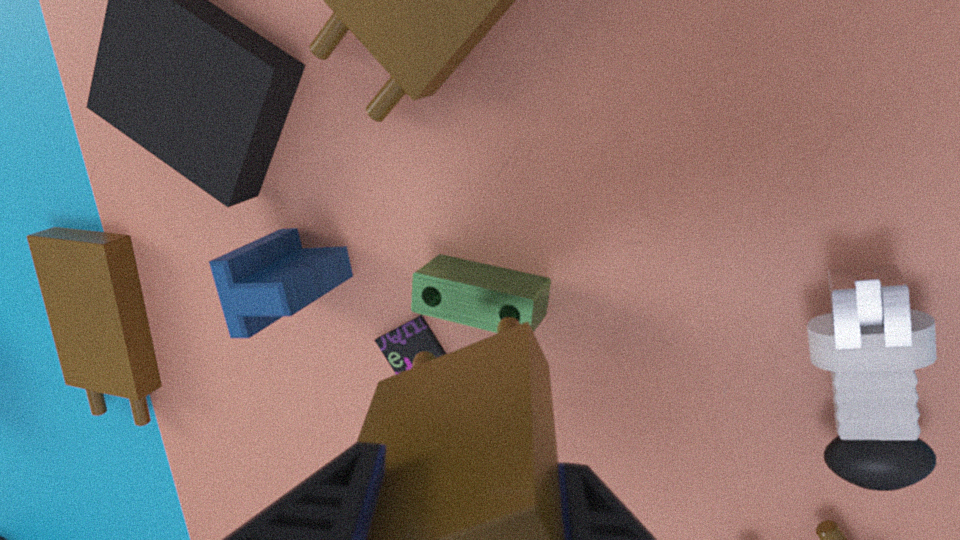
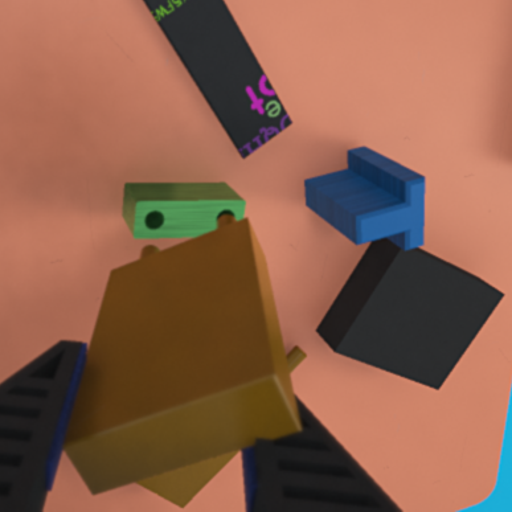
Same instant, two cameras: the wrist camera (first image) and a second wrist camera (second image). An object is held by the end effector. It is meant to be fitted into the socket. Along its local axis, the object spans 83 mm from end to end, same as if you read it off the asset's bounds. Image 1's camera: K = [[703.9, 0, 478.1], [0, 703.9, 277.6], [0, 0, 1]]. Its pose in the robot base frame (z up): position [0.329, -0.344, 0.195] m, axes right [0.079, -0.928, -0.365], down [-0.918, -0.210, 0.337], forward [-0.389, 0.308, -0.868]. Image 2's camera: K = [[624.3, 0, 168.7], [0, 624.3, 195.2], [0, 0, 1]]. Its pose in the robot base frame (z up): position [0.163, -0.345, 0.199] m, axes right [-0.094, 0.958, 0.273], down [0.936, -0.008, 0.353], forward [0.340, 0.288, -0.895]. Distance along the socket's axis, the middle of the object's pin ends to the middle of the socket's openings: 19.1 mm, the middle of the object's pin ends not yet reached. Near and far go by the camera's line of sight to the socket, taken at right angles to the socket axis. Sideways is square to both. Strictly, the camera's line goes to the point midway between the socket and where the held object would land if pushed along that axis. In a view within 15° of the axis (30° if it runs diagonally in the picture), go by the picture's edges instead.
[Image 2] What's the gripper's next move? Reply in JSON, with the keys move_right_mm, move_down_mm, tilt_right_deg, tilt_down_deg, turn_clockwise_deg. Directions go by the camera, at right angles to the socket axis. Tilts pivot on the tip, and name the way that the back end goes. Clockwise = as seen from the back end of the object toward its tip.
{"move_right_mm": 6.8, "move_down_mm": 2.5, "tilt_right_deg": 19, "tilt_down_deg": 0, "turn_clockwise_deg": 30}

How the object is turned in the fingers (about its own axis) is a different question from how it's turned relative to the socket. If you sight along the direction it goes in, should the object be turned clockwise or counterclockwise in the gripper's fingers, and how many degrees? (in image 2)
Clockwise, 30 degrees

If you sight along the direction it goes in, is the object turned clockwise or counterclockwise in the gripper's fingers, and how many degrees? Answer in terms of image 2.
Counterclockwise, 30 degrees
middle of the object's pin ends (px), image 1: (466, 344)
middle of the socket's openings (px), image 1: (469, 305)
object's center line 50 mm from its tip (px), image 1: (451, 454)
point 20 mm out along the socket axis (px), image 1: (442, 333)
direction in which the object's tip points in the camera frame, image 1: [0.05, -0.36, 0.93]
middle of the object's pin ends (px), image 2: (188, 238)
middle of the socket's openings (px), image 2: (190, 219)
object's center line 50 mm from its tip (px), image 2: (183, 333)
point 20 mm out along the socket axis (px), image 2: (210, 244)
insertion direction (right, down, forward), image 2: [-0.27, -0.35, 0.90]
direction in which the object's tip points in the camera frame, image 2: [0.05, -0.36, 0.93]
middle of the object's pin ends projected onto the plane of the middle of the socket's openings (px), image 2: (170, 214)
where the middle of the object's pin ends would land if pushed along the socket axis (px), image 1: (491, 316)
